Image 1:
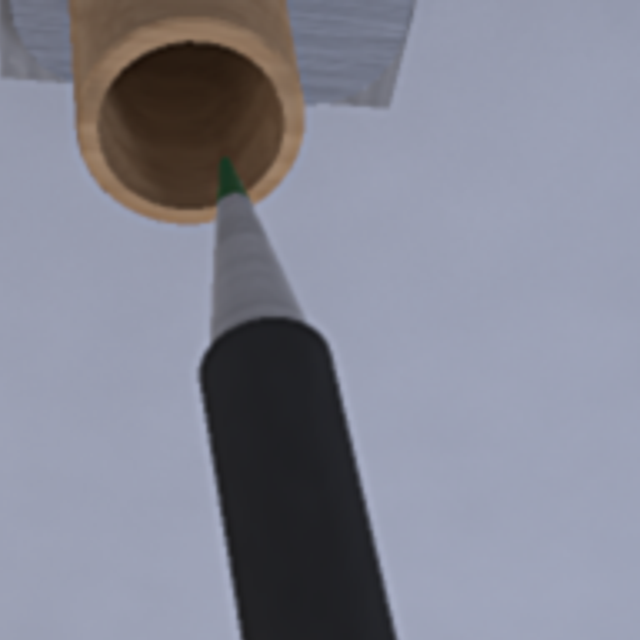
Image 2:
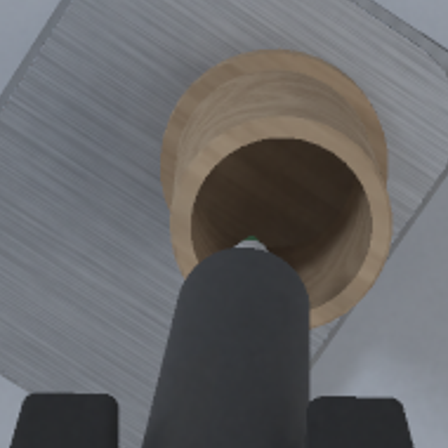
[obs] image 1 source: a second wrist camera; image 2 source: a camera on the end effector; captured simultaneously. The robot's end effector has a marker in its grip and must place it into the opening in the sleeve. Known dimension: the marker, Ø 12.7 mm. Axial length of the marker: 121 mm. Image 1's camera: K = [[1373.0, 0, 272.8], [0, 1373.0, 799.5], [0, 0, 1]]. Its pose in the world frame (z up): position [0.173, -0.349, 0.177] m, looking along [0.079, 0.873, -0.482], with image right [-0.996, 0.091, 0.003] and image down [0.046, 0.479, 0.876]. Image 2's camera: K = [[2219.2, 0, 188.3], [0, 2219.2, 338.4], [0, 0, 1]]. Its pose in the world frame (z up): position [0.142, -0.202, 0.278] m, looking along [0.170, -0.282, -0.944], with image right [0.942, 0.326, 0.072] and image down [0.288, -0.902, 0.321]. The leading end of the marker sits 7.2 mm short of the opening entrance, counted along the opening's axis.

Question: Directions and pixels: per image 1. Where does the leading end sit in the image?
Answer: [225, 162]
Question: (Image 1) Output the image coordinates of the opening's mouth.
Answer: [191, 130]
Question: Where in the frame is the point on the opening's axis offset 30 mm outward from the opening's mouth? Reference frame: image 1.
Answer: [215, 333]
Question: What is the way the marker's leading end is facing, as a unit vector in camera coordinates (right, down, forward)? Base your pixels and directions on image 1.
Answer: [-0.14, -0.87, 0.48]
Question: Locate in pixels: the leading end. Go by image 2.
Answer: [252, 241]
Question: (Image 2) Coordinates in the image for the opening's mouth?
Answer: [281, 227]
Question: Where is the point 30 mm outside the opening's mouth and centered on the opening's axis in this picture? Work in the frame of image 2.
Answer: [289, 294]
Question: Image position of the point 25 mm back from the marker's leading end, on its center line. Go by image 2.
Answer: [245, 299]
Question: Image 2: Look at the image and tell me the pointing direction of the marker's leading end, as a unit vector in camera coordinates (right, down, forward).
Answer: [0.06, -0.27, 0.96]
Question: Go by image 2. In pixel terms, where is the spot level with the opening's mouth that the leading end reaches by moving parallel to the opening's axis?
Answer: [251, 226]
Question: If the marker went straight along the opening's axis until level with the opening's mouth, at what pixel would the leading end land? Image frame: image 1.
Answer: [219, 117]
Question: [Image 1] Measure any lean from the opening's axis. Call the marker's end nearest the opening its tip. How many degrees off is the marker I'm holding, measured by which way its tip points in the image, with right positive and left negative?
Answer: -2.3°
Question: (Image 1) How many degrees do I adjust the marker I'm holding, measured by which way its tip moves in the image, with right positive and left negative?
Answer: 2.3°
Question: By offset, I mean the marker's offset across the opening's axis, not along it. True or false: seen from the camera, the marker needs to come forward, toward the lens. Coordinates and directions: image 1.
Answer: False
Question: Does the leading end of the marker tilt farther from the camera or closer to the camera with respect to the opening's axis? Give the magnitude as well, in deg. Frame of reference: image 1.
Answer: 0.7 degrees farther
